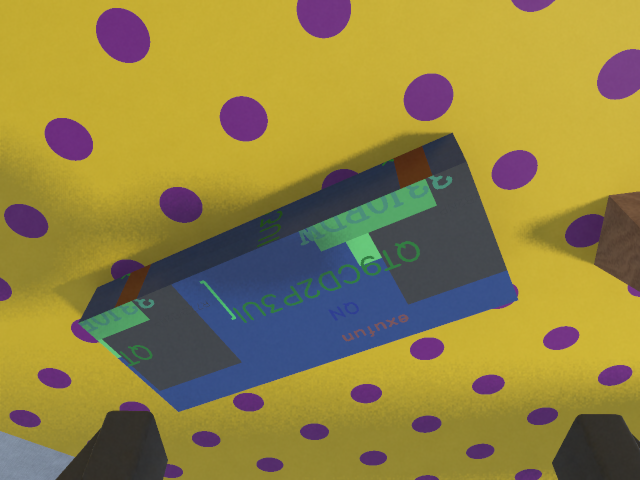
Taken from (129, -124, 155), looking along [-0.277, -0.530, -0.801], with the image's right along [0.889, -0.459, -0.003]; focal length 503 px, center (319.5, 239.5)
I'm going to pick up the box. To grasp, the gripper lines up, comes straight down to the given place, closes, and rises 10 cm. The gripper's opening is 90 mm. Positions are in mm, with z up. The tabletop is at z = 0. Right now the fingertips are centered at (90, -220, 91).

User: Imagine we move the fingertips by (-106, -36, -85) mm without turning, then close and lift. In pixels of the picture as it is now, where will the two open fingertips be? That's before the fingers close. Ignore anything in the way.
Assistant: (71, 368) and (269, 369)

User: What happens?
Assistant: A finger hits the box on the way in.
